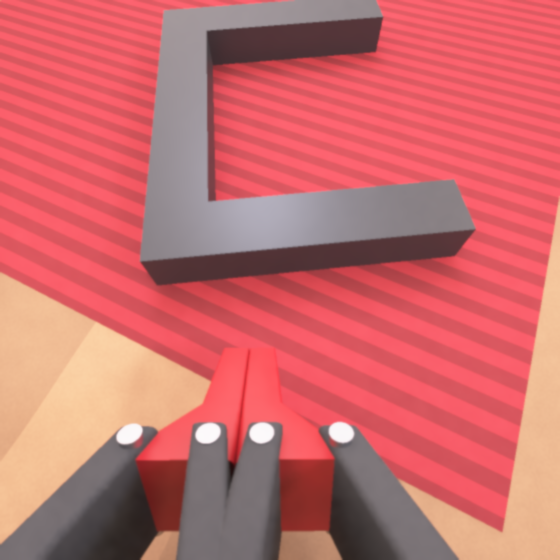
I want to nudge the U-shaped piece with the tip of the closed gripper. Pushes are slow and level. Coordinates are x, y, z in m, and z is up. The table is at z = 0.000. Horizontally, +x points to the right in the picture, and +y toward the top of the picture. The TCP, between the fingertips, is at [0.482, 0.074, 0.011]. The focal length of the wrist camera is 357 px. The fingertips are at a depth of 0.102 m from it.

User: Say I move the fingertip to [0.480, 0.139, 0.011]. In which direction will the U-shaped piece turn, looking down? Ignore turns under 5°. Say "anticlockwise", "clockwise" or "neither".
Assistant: neither

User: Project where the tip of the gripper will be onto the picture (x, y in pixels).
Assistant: [252, 202]

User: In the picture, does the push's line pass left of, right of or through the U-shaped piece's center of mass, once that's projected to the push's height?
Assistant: Through it
